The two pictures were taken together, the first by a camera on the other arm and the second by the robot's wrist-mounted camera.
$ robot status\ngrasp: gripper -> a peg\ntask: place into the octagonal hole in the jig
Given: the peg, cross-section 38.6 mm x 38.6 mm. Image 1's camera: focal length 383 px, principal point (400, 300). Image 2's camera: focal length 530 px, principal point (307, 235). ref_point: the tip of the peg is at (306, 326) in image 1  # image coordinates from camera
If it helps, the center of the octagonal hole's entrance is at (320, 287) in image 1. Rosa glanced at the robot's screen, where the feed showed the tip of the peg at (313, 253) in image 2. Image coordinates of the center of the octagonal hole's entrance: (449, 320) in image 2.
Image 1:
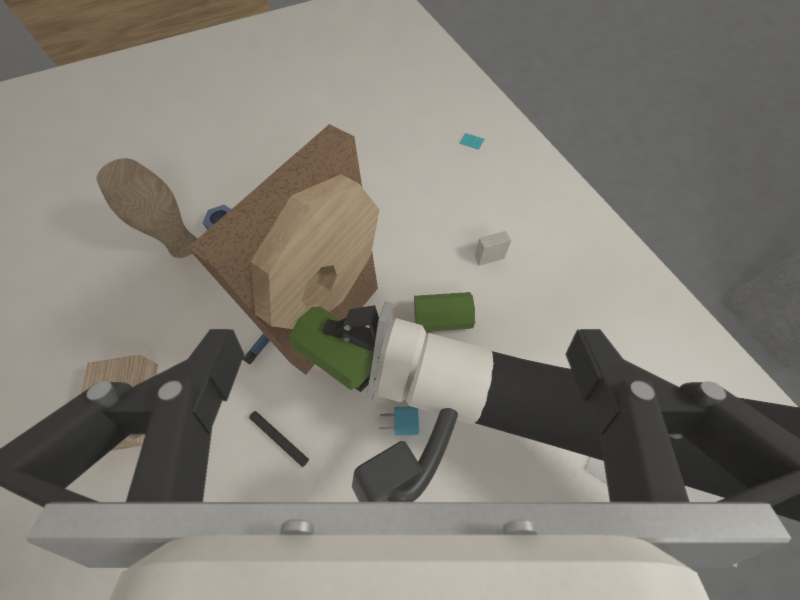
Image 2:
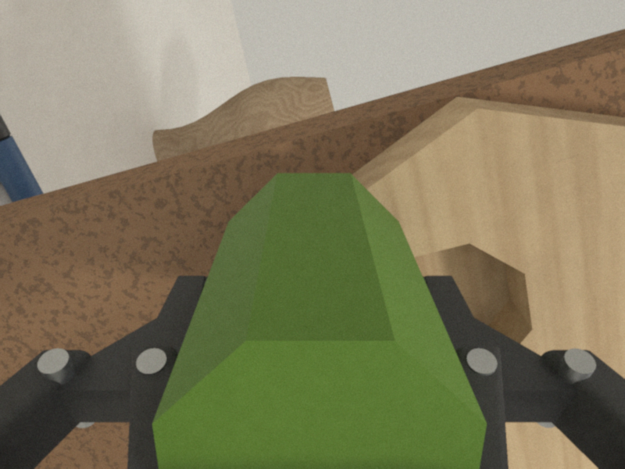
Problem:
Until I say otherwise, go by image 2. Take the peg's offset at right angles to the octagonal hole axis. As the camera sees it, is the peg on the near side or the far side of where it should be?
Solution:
the near side
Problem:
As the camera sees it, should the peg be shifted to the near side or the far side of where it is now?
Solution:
the far side
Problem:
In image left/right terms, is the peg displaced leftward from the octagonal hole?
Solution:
Yes
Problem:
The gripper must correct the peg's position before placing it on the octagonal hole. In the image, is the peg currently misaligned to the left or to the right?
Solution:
To the left
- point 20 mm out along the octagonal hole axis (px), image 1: (338, 299)
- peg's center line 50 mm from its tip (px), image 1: (352, 358)
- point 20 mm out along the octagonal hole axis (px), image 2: (472, 371)
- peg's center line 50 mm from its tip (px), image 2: (317, 397)
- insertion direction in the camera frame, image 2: [0.00, -0.39, 0.92]
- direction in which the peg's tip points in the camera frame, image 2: [0.00, -0.39, 0.92]
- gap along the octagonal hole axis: 1.1 mm
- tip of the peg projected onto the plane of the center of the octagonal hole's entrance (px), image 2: (313, 251)
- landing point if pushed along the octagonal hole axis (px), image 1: (305, 325)
